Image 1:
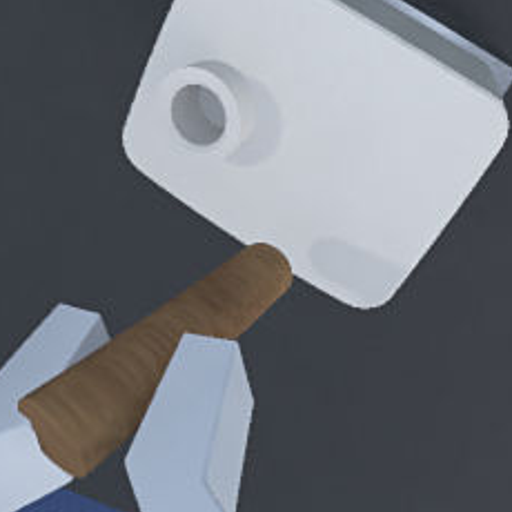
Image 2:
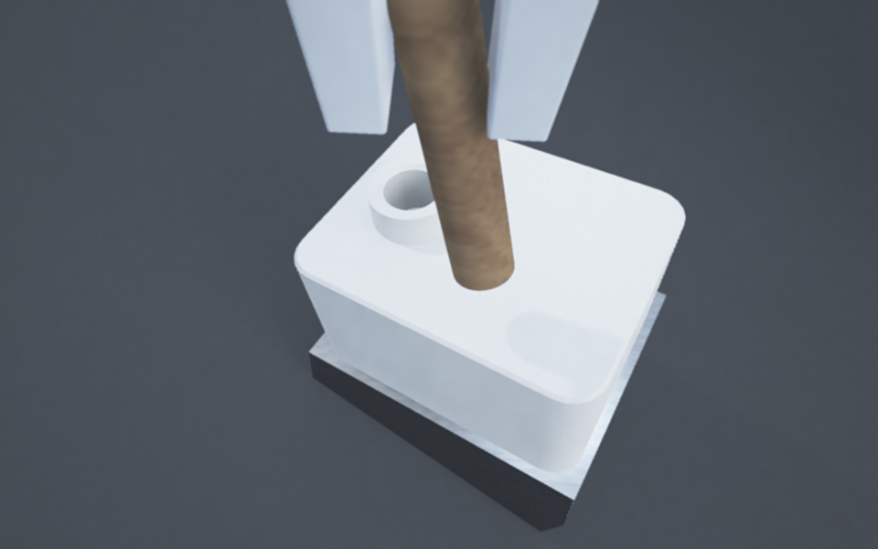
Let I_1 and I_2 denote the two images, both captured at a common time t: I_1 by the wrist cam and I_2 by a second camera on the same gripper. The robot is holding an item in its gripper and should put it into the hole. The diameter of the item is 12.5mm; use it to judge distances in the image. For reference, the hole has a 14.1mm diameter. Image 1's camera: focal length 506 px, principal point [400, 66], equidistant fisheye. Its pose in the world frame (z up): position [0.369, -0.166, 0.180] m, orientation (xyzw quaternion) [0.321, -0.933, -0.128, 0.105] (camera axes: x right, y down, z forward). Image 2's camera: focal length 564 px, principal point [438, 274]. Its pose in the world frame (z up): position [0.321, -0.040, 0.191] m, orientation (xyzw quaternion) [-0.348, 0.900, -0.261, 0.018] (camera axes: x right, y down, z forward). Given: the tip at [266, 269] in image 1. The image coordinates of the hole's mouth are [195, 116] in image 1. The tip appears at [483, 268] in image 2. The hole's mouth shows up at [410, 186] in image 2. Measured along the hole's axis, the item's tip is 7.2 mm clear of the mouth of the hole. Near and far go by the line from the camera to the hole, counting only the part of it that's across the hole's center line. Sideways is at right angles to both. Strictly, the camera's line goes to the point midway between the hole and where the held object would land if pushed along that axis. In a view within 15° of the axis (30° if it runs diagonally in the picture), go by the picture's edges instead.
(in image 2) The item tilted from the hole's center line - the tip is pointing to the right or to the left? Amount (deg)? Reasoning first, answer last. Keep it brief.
Tip at [483, 268]
30 mm back along its center line: [458, 137]
If it were straight, that would be at [481, 150]
The difference has a component of 20.6 px to the left
At about 6.3 px/mm, that's 20.6 / 6.3 = 3.3 mm
Its back end leans asin(3.3 / 30) = 6° that way, so its tip points to the right
Answer: 6° right
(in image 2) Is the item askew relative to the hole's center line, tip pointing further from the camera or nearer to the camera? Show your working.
If it were straight, the item would be seen about 38° from end-on
It's seen about 46° from end-on
Its back end leans 46 - 38 = 8° further from the camera, so its tip points nearer to the camera
Answer: Nearer
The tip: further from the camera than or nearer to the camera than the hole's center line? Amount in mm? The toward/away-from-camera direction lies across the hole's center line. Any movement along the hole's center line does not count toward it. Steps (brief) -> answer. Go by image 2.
Image 2: tip at [483, 268], hole at [410, 186]
Image 1: tip at [266, 269], hole at [195, 116]
Let g be the gap along the axis, d the offset away from image 2's camera, and s the offset to the right in image 2
s ≈ 14.0 mm
In image 2 it looks -18.0 mm out along the axis: 0.72 g + 0.69 d - 0.05 s = -18.0
In image 1 it looks 35.6 mm across the axis (down is positive): -0.92 d + 0.39 s = 35.6
Solving: g = 7.4 mm, d = -32.8 mm
Answer: 32.8 mm nearer
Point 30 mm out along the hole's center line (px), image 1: [113, 164]
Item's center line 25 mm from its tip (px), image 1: [202, 321]
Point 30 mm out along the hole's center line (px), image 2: [394, 78]
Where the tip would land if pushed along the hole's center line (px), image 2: [483, 289]
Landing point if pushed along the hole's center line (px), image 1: [277, 252]
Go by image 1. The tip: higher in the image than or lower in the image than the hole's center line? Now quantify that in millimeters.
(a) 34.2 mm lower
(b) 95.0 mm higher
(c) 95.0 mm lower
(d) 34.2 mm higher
a
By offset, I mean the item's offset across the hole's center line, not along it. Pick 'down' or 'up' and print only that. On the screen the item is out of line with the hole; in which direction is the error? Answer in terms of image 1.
down
